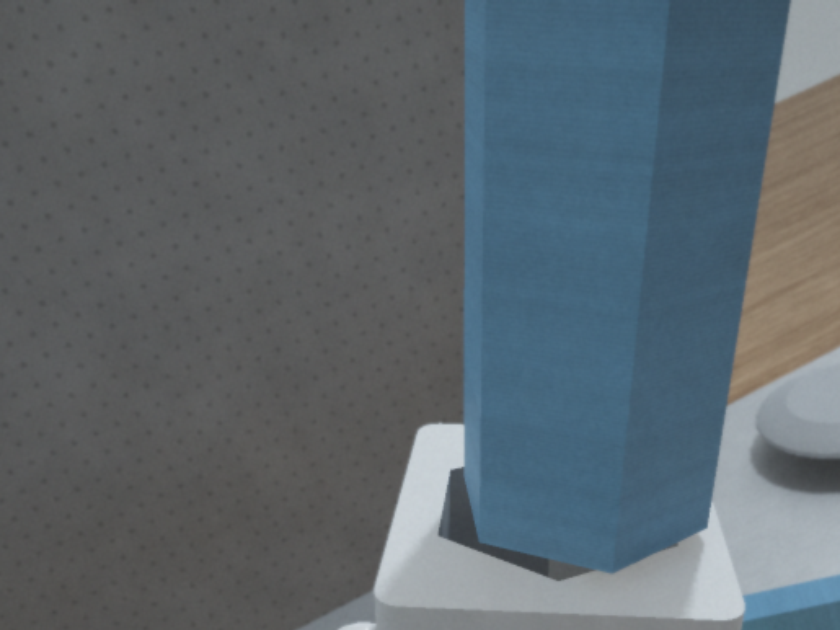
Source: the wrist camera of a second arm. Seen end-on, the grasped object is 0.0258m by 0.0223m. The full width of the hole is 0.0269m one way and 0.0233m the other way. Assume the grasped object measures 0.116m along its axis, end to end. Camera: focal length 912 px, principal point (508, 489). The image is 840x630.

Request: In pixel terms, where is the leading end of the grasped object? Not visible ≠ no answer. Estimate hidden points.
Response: (580, 500)
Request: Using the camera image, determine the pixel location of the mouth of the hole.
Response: (556, 505)
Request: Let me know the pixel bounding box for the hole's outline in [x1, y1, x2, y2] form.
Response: [439, 448, 676, 576]
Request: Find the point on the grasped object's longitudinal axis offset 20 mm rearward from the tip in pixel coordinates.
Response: (595, 310)
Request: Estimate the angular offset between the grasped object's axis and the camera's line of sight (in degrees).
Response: 60
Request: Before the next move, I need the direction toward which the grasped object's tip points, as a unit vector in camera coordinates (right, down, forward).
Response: [-0.03, 0.87, 0.50]
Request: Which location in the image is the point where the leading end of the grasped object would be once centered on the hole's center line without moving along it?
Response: (557, 494)
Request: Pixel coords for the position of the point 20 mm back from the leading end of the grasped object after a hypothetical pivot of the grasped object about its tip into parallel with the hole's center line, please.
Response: (595, 310)
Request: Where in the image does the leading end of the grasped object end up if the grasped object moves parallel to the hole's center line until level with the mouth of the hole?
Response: (579, 511)
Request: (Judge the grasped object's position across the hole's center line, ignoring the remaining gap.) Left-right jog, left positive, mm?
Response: 2.4 mm
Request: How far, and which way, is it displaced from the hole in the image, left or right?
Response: 2.4 mm right
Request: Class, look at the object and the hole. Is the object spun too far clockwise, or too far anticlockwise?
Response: anticlockwise
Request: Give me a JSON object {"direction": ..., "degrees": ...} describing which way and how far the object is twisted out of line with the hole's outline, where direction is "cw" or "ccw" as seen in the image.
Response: {"direction": "ccw", "degrees": 11}
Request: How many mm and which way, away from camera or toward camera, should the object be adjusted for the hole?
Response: 1.0 mm away from the camera.
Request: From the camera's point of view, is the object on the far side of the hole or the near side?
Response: The near side
